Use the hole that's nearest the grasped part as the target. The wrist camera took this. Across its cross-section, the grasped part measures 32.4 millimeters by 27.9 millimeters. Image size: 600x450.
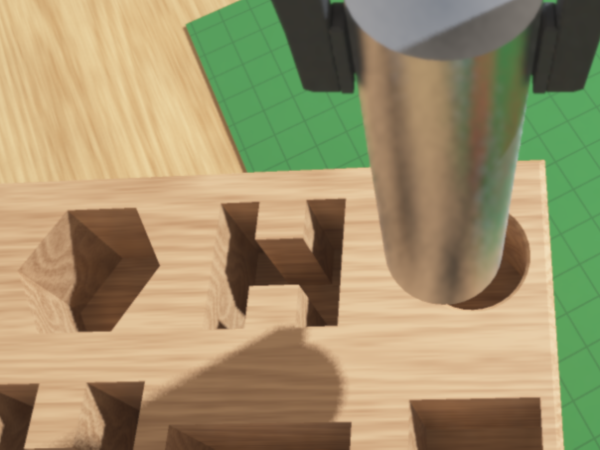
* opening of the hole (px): [471, 255]
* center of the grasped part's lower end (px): [443, 247]
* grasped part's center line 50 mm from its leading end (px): [443, 149]
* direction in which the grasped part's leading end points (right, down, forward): [0.00, 0.52, 0.86]
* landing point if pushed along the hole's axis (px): [459, 306]
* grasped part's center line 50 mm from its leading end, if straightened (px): [417, 149]
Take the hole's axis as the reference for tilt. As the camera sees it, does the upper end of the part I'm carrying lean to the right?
Yes
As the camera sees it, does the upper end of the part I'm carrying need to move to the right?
No
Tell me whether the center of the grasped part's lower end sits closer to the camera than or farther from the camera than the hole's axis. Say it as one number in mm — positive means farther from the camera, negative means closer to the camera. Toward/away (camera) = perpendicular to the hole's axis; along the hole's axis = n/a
-14
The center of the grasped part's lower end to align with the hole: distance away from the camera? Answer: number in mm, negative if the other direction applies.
14
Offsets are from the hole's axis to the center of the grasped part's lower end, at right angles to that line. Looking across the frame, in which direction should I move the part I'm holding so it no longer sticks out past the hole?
To the right.
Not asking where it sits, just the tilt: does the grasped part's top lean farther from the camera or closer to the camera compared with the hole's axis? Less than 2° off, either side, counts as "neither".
neither
